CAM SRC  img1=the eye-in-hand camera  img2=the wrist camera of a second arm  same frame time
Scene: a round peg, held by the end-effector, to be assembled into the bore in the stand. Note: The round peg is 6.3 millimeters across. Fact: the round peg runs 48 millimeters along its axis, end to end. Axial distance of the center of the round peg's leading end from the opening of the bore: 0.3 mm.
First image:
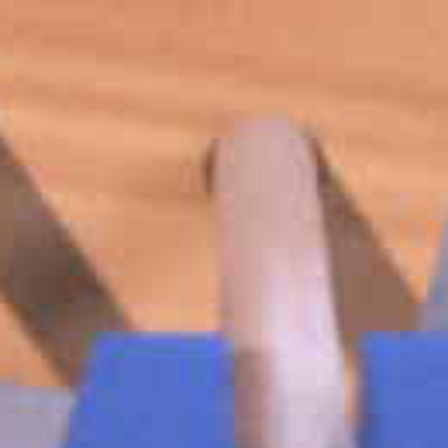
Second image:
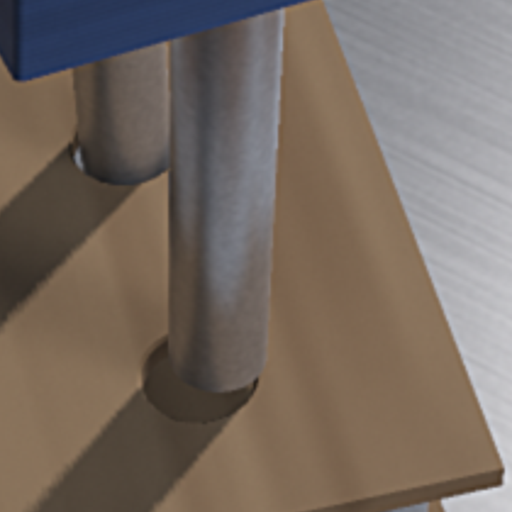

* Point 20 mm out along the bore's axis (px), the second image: (187, 158)
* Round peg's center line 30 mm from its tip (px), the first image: (282, 397)
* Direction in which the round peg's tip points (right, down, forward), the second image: [-0.03, 0.60, 0.80]
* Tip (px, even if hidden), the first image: (263, 155)
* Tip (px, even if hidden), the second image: (217, 363)
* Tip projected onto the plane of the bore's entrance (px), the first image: (262, 153)
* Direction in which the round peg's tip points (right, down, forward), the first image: [0.00, -0.48, 0.88]
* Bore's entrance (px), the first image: (264, 173)
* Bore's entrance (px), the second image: (197, 374)
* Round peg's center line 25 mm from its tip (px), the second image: (225, 70)
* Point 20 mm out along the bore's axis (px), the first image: (283, 342)
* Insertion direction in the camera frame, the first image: [-0.02, -0.52, 0.85]
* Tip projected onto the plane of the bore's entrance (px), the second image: (217, 365)

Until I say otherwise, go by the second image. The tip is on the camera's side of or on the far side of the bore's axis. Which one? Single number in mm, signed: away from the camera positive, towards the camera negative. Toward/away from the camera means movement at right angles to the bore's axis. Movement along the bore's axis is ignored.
0.6

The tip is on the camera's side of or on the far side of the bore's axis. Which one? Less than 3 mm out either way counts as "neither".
neither

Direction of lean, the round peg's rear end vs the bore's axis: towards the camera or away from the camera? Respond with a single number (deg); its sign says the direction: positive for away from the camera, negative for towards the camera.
2

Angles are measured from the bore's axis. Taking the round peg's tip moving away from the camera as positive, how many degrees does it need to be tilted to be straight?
2°

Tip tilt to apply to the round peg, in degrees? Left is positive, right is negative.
-2°

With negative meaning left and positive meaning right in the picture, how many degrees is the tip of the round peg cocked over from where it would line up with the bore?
-2°
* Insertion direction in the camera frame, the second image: [0.01, 0.57, 0.82]
